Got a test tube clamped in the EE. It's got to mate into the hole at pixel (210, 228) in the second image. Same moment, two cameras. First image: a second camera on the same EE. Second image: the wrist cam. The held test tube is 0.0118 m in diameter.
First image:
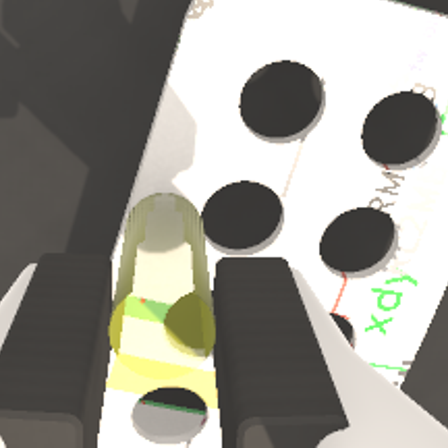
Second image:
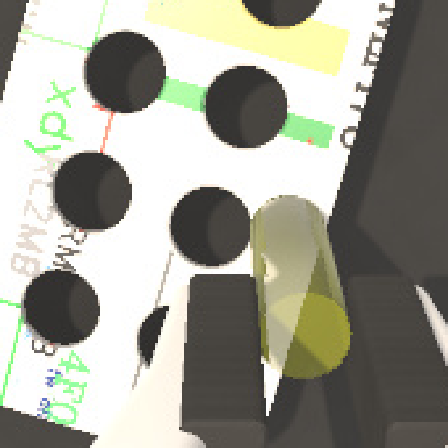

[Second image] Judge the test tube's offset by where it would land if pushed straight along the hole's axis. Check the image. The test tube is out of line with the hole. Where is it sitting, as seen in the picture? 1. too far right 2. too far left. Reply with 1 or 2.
1

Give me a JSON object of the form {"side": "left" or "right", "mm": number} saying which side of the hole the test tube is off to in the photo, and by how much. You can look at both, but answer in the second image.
{"side": "right", "mm": 12.2}

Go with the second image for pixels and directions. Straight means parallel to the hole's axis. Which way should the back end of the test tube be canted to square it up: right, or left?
It should be canted left.

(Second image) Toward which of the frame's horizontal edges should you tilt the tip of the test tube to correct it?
Toward the bottom edge
